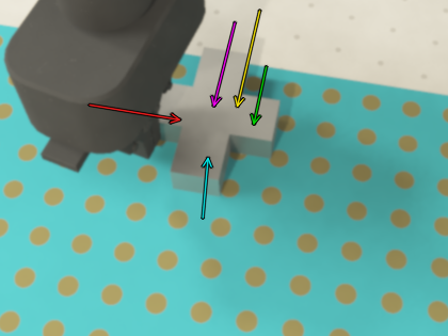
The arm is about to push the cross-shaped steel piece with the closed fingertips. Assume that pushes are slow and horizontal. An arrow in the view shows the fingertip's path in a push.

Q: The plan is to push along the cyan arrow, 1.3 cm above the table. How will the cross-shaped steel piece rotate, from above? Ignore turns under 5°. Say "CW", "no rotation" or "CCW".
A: no rotation
